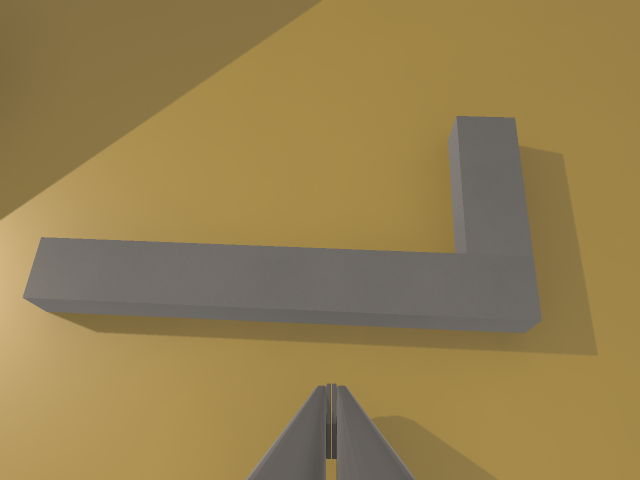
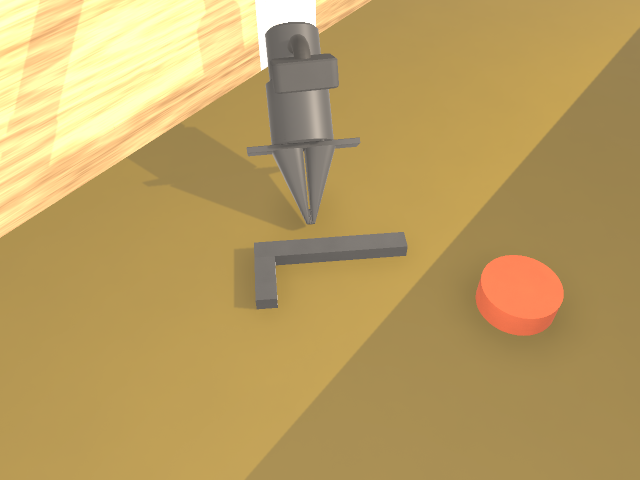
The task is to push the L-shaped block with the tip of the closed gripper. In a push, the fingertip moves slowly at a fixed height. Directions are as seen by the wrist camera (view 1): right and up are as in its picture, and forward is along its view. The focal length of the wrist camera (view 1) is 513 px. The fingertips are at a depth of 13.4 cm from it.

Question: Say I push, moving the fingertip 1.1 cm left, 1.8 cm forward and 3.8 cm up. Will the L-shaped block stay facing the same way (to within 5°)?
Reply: No
